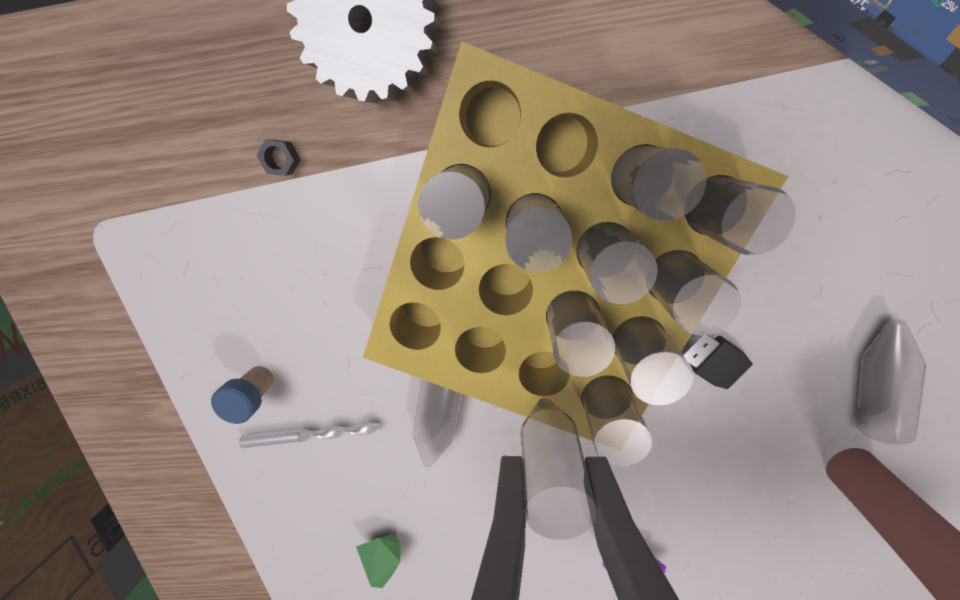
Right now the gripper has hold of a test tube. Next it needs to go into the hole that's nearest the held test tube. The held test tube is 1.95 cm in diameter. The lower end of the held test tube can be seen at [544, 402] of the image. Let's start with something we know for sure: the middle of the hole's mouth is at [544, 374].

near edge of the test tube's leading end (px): [543, 397]
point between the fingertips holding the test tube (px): [553, 470]
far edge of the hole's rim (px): [546, 396]
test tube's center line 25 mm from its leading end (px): [550, 447]
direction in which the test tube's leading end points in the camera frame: [0.05, -0.38, 0.93]
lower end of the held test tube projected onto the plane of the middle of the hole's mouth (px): [542, 387]
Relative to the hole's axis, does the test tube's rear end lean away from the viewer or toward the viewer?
away
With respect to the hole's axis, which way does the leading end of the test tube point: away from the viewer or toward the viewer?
toward
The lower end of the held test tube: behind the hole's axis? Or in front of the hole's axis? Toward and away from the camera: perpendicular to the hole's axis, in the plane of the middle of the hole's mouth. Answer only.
behind
